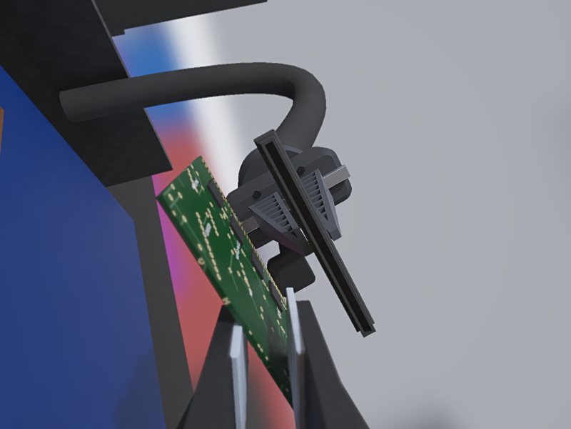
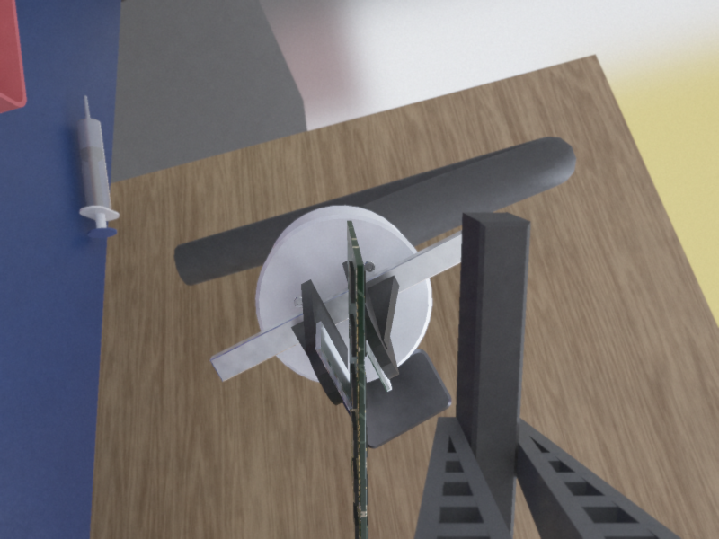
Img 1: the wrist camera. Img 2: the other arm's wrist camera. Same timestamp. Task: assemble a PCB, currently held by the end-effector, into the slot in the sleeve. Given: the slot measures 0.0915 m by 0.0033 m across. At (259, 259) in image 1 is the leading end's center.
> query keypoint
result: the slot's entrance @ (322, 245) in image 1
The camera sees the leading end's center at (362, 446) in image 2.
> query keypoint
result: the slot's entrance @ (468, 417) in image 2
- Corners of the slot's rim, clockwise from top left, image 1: (265, 146), (273, 142), (371, 329), (364, 333)
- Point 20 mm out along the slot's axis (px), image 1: (333, 264)
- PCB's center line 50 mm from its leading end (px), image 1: (264, 339)
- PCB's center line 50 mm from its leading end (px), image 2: (352, 364)
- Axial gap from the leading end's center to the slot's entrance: 4 mm
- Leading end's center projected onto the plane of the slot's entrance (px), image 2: (363, 454)
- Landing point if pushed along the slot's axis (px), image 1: (259, 256)
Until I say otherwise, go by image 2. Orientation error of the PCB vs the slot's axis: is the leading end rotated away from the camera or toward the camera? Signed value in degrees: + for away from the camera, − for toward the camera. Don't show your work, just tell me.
3
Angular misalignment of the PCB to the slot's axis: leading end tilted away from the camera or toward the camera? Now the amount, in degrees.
Away, 3°
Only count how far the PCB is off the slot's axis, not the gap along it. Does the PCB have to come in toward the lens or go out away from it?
in
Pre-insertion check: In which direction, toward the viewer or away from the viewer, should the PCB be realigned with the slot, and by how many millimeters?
Toward the viewer, 2 mm
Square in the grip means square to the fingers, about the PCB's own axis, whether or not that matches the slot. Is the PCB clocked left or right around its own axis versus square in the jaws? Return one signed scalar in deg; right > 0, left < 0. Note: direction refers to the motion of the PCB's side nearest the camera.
26
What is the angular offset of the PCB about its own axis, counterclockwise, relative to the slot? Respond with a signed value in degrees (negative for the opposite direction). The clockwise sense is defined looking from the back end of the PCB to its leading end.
-1
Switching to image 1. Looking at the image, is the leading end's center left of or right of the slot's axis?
Left
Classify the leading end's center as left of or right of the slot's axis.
Left
